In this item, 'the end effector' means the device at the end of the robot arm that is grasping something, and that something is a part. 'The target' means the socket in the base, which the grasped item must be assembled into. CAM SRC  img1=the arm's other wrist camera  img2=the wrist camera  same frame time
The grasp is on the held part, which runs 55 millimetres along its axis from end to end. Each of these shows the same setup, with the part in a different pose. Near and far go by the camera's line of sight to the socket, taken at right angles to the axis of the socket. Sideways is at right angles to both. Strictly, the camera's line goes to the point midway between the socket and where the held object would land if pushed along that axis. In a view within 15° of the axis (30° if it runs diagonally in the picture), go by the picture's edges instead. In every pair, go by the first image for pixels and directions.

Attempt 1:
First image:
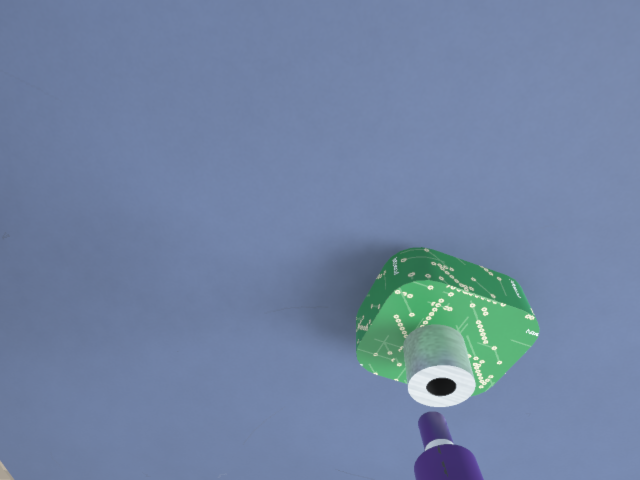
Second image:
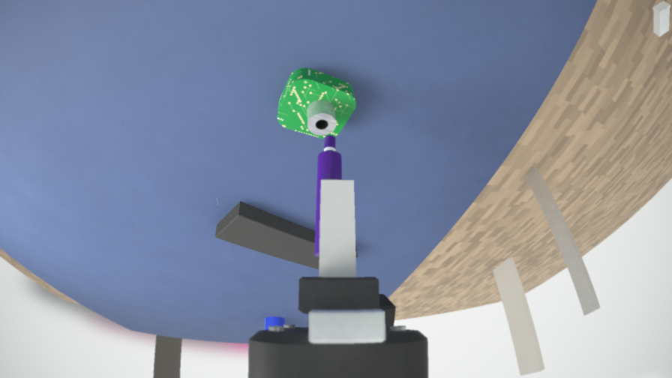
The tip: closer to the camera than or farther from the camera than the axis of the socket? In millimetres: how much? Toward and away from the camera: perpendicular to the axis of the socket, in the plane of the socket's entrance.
closer, 1.7 mm
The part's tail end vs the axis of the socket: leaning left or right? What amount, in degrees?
right, 6 degrees
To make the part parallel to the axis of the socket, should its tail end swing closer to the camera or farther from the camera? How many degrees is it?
farther, 11 degrees
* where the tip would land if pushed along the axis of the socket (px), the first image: (425, 383)

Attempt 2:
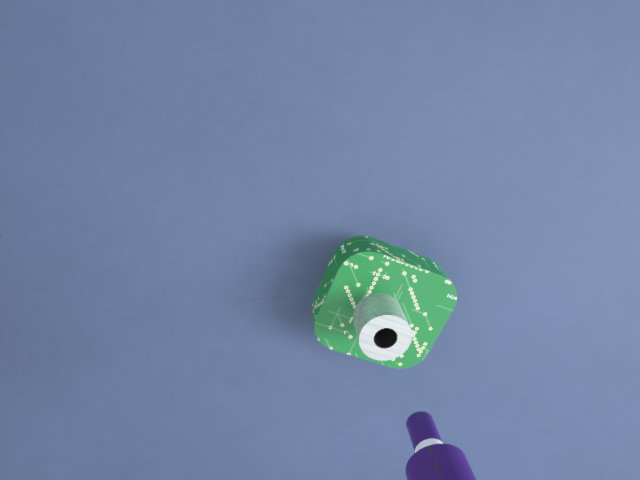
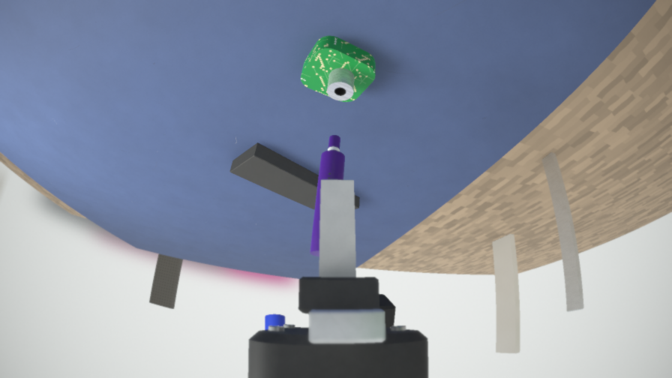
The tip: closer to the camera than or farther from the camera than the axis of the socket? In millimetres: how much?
closer, 1.0 mm
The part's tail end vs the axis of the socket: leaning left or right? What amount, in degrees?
0 degrees
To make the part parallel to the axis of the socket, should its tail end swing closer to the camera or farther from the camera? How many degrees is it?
0 degrees
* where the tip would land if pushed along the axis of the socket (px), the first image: (386, 334)

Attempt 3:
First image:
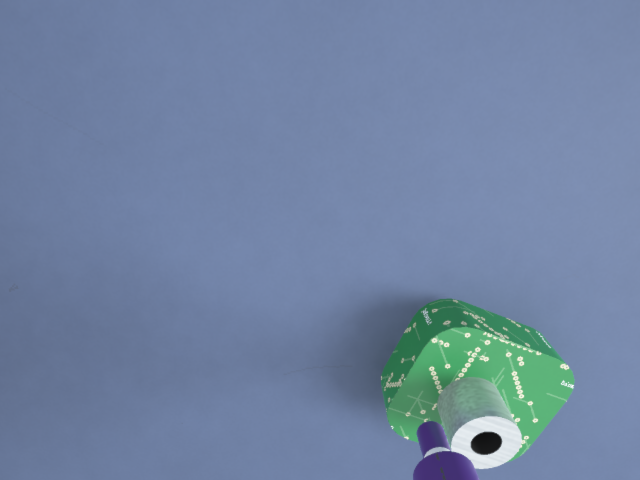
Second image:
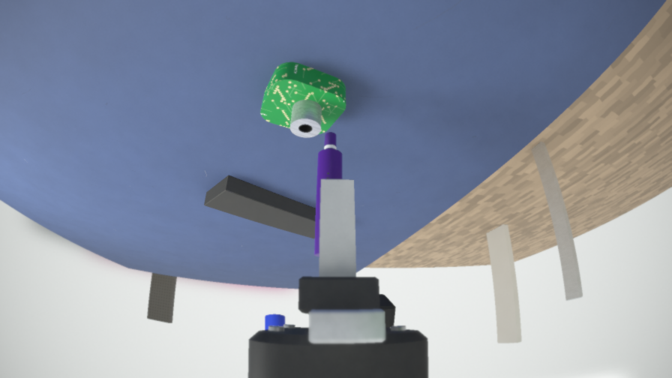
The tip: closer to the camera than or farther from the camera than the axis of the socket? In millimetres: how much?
closer, 7.4 mm
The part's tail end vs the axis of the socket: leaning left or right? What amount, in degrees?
right, 1 degree
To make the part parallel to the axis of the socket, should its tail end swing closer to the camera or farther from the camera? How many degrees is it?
farther, 3 degrees
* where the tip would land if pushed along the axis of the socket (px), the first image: (429, 430)

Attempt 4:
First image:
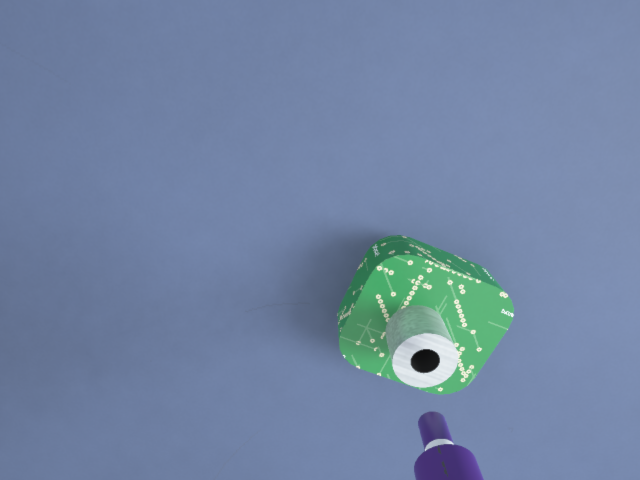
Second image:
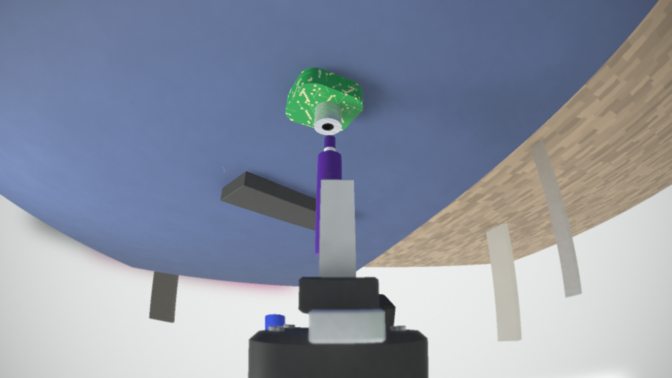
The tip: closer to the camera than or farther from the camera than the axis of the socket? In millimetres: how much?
farther, 5.2 mm
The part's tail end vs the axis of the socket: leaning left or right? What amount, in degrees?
0 degrees
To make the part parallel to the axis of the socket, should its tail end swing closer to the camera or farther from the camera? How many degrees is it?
0 degrees
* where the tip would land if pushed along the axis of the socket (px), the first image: (419, 382)

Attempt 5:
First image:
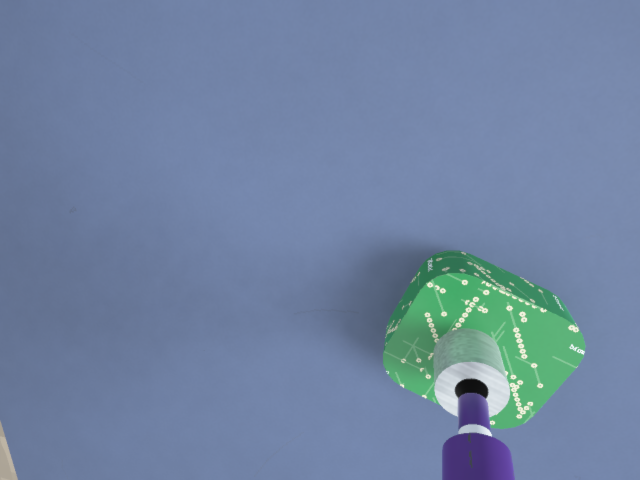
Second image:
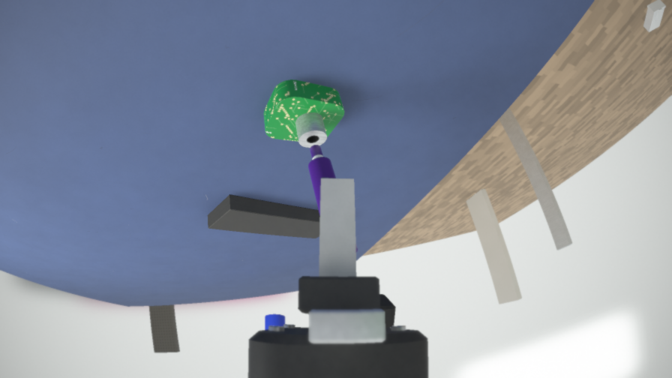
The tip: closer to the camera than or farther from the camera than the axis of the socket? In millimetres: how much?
closer, 1.3 mm
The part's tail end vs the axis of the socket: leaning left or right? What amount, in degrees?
left, 3 degrees
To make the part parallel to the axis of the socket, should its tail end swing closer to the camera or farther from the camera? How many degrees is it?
closer, 8 degrees
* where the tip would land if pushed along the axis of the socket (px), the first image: (470, 386)

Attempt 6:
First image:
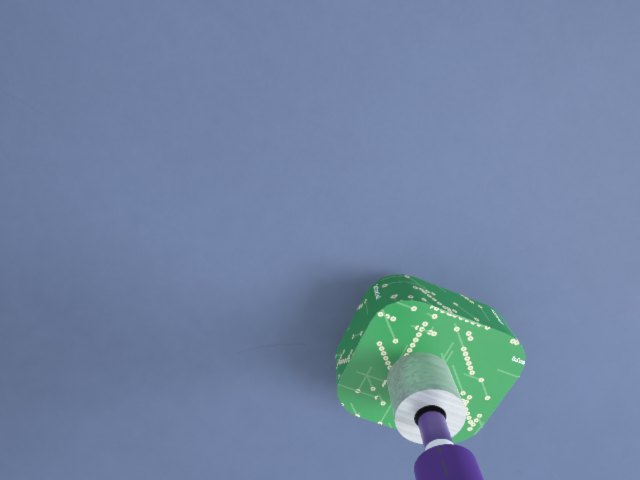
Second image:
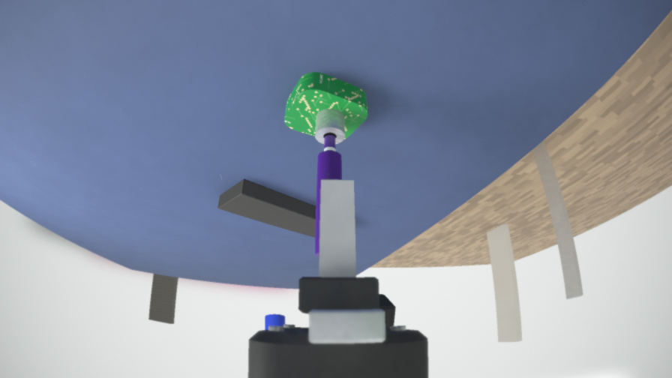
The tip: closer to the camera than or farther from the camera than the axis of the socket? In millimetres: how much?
0.0 mm
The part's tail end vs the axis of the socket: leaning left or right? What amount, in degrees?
0 degrees
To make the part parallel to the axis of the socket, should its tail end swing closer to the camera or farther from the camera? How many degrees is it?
0 degrees
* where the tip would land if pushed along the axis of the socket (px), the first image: (430, 417)
